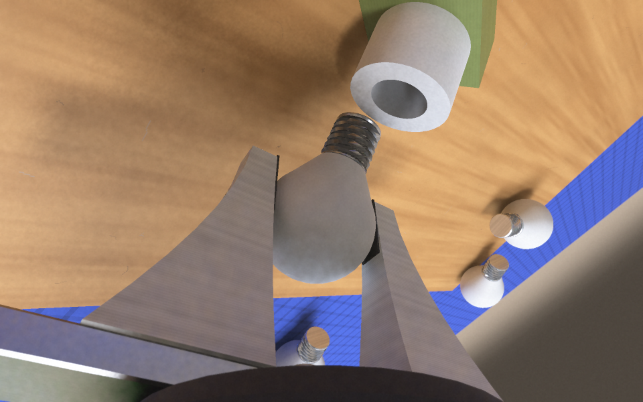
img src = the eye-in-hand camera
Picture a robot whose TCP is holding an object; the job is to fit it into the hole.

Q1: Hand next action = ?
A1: Move the object 0.0071 m right and 0.0164 m closer to the camera. Then push it straight in.
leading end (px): (359,126)
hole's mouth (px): (398,100)
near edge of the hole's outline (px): (406,82)
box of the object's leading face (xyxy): [337, 111, 381, 140]
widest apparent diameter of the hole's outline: 58 px
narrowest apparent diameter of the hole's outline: 36 px
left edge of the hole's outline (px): (371,89)
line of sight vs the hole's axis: 53°
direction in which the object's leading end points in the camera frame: [0.37, -0.85, 0.36]
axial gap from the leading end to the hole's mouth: 0.0013 m
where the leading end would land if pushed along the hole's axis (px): (360,123)
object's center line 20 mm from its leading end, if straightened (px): (333,186)
